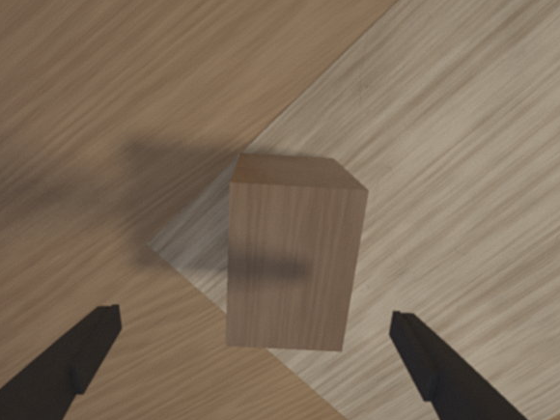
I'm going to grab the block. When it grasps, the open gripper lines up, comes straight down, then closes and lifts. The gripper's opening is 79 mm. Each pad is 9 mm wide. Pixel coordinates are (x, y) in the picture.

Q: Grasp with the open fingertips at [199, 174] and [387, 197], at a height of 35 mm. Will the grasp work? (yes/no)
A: yes
